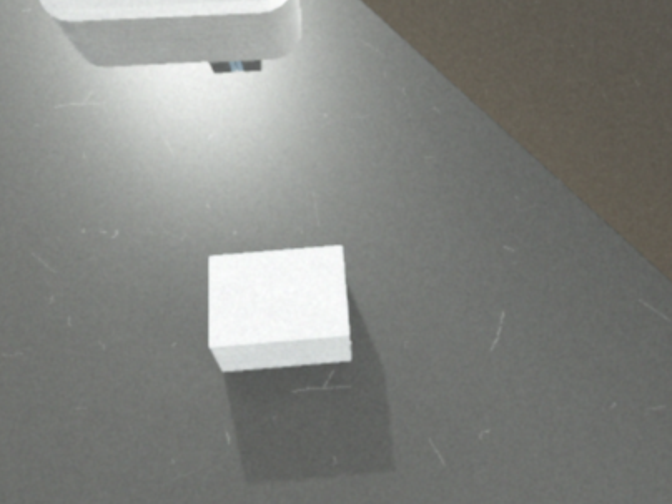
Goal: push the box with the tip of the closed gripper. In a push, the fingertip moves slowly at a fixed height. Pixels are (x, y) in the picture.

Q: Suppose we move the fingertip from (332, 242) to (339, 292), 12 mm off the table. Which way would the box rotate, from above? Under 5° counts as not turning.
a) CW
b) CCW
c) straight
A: a
